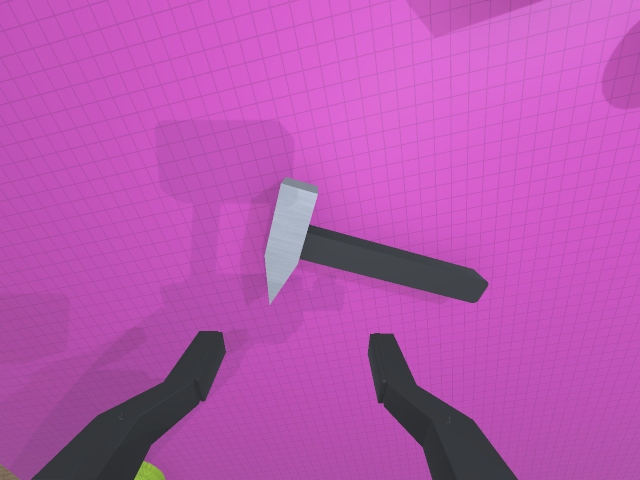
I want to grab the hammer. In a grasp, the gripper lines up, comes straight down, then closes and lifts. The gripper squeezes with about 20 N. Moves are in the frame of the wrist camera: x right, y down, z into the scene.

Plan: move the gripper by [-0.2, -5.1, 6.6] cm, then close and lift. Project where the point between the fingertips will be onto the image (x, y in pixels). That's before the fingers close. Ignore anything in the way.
[301, 238]

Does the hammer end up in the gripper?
No.

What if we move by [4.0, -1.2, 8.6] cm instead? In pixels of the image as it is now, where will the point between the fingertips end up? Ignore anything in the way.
[354, 285]

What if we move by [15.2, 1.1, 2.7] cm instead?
[557, 343]
